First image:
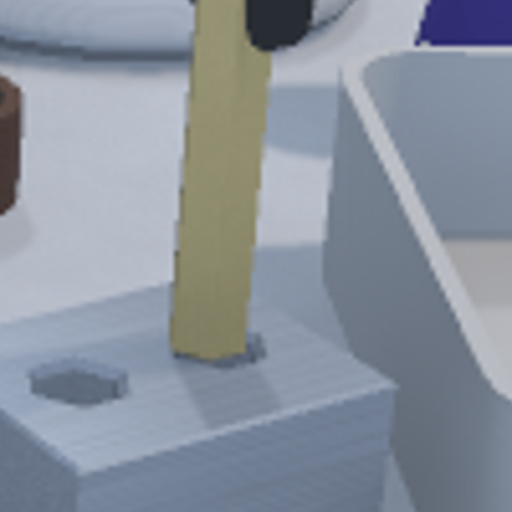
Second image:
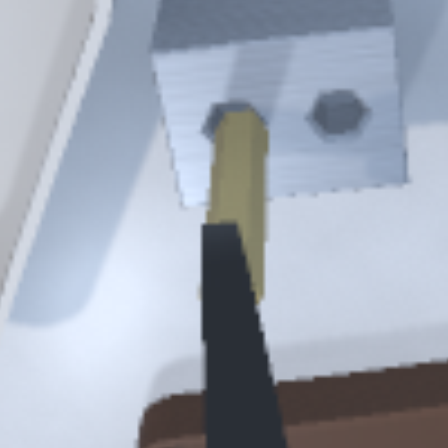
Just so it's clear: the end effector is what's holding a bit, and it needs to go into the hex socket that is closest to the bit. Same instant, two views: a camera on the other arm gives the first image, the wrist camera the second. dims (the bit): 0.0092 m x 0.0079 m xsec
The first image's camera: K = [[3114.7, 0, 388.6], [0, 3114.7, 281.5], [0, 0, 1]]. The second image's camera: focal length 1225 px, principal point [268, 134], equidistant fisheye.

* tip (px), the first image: [206, 345]
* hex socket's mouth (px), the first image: [217, 345]
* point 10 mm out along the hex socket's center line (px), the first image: [225, 261]
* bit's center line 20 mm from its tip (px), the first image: [221, 173]
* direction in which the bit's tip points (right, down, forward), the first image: [-0.10, 0.90, 0.42]
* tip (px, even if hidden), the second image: [241, 129]
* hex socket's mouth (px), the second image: [234, 127]
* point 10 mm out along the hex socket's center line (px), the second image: [231, 159]
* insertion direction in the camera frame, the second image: [0.01, -0.53, 0.85]
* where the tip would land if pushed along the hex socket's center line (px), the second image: [241, 128]
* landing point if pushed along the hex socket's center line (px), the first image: [206, 346]
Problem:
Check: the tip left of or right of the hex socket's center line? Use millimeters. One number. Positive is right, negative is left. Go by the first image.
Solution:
-1
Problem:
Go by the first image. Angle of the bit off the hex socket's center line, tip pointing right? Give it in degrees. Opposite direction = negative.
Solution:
0
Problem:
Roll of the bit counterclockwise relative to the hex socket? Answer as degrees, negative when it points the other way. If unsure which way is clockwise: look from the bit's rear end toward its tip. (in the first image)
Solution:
-4
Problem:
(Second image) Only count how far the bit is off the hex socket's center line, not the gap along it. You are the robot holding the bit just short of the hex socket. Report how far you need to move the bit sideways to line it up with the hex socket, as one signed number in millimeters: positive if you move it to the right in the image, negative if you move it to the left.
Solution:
-1 mm
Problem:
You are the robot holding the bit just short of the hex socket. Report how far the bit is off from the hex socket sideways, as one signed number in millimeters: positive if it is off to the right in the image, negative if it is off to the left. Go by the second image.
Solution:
+1 mm
